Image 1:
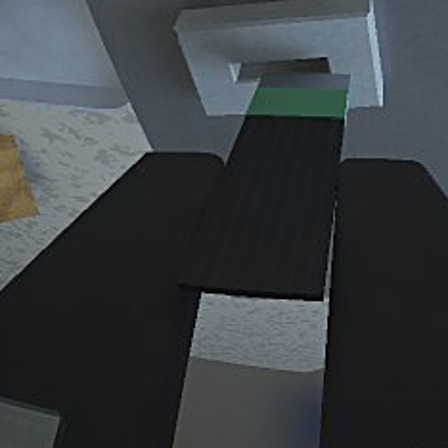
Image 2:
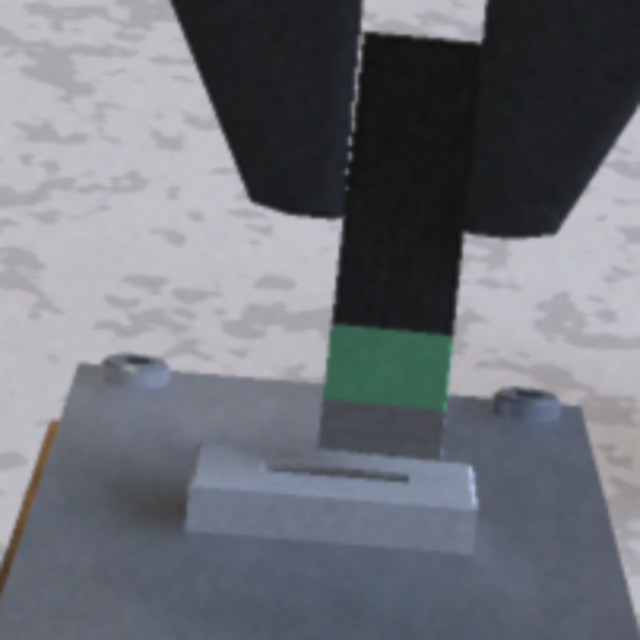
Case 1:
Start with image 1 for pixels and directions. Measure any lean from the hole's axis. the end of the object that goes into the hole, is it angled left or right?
right
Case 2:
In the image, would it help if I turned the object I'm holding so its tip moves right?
No
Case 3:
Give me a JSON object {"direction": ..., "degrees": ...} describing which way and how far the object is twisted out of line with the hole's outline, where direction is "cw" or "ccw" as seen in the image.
{"direction": "cw", "degrees": 6.6}
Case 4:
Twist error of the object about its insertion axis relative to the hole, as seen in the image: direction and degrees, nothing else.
clockwise 6.6°
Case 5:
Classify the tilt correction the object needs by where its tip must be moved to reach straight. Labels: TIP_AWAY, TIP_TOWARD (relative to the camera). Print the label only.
TIP_TOWARD
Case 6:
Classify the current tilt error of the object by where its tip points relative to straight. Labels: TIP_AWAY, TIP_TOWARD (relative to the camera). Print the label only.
TIP_AWAY
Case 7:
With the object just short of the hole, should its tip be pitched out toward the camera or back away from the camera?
Out toward the camera
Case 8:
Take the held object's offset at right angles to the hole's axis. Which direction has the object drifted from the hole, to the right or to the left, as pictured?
It has drifted to the right.
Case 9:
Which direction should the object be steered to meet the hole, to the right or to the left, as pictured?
It should be steered to the left.
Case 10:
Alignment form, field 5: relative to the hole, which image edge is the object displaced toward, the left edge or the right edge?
Right edge
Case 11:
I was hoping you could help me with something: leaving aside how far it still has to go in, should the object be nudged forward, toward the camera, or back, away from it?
back
